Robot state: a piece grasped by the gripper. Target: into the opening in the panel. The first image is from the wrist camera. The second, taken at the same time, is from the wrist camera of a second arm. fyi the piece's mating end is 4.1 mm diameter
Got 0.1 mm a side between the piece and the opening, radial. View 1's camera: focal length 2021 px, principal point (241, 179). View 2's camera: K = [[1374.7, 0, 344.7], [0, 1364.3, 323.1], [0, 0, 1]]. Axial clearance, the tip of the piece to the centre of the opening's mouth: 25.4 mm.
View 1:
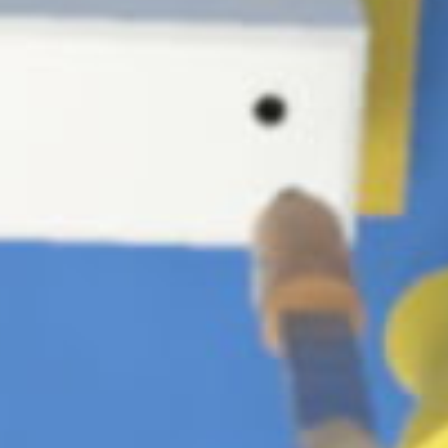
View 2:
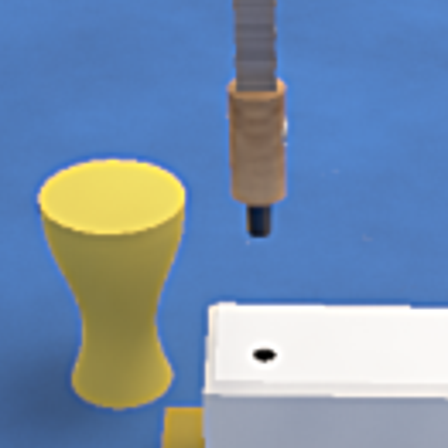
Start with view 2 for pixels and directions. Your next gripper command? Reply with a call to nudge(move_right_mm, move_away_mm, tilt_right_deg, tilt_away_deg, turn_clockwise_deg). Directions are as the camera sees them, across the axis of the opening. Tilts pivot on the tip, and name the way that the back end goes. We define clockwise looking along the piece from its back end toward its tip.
nudge(1.3, -0.4, 2, 0, 0)
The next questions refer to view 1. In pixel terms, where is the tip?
(291, 203)
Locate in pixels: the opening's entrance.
(270, 110)
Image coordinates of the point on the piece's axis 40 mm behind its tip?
(328, 397)
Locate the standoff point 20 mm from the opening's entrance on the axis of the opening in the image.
(276, 178)
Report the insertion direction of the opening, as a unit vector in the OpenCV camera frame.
[-0.02, -0.37, 0.93]
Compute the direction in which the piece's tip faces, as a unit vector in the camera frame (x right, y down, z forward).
[-0.05, -0.37, 0.93]
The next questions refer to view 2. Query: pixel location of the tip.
(259, 232)
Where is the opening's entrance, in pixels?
(264, 355)
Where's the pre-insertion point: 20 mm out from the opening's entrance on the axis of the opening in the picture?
(266, 260)
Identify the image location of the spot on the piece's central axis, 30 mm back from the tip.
(255, 66)
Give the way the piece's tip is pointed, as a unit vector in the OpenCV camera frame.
[-0.02, 0.81, 0.59]
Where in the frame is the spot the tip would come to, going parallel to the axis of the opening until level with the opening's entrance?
(256, 353)
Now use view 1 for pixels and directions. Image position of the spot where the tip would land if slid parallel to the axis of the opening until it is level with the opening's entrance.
(281, 114)
